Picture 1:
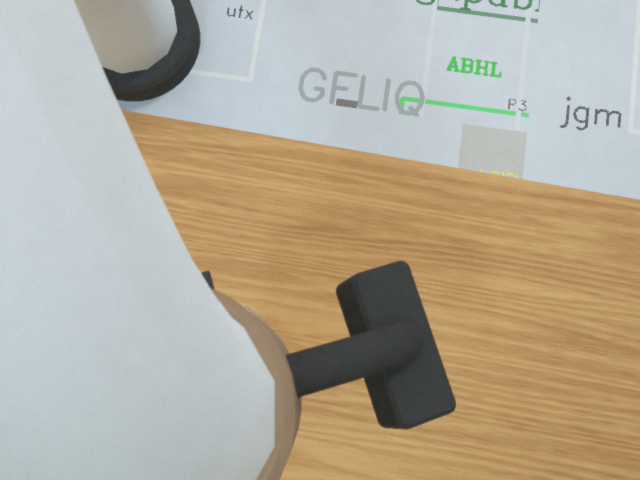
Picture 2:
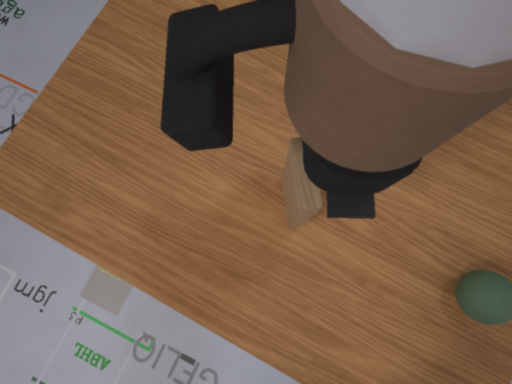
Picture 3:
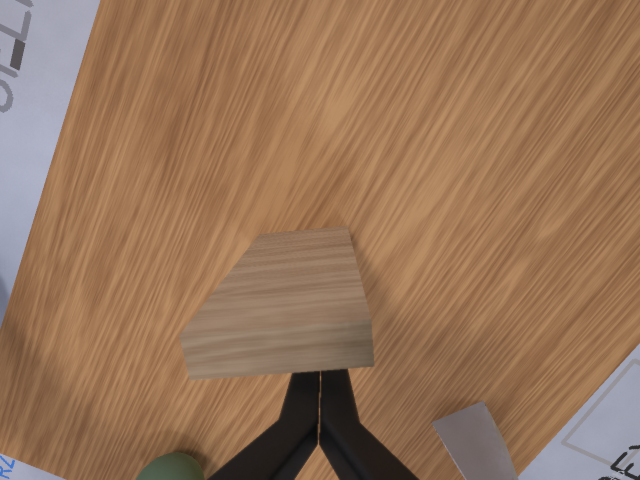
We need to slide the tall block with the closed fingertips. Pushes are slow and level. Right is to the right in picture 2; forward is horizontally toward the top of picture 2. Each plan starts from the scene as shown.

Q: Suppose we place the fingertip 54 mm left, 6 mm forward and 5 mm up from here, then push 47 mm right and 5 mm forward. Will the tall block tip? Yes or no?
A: Yes

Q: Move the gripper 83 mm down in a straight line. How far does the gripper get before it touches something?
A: About 32 mm
